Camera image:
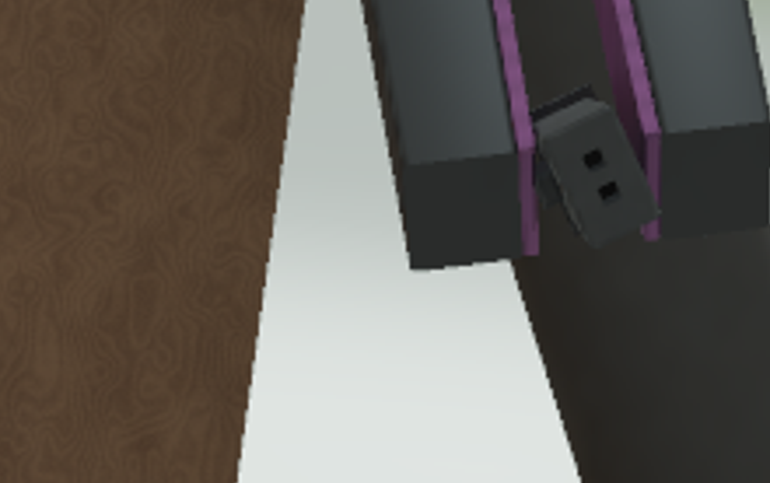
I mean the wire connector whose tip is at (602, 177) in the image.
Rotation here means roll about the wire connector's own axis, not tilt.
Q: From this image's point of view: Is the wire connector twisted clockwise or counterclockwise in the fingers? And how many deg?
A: 19 deg counterclockwise
